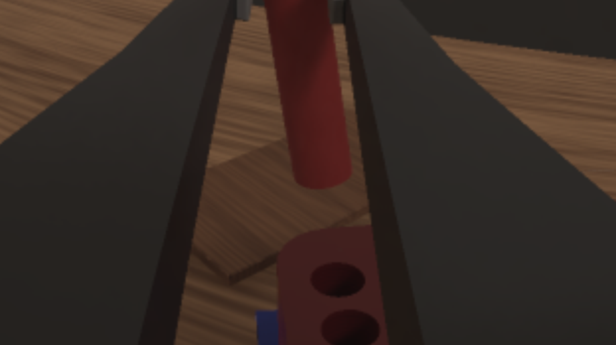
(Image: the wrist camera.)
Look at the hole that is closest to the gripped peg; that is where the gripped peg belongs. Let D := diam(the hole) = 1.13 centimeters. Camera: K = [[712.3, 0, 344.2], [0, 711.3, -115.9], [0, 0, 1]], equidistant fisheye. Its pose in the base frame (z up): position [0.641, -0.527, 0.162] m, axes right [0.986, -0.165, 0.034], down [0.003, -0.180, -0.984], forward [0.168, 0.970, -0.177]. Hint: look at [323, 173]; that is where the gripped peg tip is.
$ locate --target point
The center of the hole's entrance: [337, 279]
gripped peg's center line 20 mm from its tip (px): [307, 76]
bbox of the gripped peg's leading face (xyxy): [293, 157, 352, 189]
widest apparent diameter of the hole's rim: 55 px
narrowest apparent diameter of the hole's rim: 35 px
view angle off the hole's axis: 48°
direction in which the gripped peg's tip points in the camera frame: [0.12, 0.98, 0.16]
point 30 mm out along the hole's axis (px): [342, 162]
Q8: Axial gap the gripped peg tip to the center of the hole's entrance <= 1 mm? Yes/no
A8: no
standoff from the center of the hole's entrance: 29.4 mm
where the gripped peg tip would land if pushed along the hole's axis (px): [320, 288]
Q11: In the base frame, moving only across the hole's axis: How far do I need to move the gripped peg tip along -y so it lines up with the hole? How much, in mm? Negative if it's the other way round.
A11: -2.5
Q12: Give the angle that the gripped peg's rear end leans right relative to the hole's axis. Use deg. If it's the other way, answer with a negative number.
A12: -9
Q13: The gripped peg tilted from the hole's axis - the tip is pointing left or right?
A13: right
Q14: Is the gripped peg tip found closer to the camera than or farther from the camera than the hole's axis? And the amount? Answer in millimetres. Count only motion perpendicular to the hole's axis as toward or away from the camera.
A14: 3.1 mm closer
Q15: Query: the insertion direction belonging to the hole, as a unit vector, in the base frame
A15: [0.00, 0.00, -1.00]
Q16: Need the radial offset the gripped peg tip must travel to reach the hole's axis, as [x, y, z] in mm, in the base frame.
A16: [4.0, 2.5, 0.0]
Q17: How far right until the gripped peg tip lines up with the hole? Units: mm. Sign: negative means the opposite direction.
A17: 3.5
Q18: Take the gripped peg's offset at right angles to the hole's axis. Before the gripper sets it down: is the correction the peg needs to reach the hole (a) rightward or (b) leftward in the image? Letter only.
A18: a
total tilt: 9°
